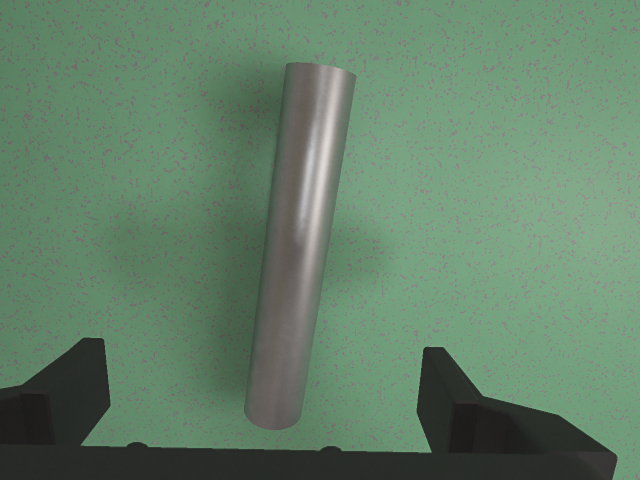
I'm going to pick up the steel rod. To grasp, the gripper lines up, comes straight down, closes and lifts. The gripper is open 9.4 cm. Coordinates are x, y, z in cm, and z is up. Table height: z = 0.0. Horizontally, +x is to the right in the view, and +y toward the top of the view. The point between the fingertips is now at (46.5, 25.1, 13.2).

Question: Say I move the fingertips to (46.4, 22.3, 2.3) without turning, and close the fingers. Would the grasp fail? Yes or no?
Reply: Yes

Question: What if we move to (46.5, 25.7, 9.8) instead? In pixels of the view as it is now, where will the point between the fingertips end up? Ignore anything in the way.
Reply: (275, 312)

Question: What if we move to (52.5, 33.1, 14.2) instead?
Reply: (505, 95)

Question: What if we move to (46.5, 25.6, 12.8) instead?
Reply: (266, 355)
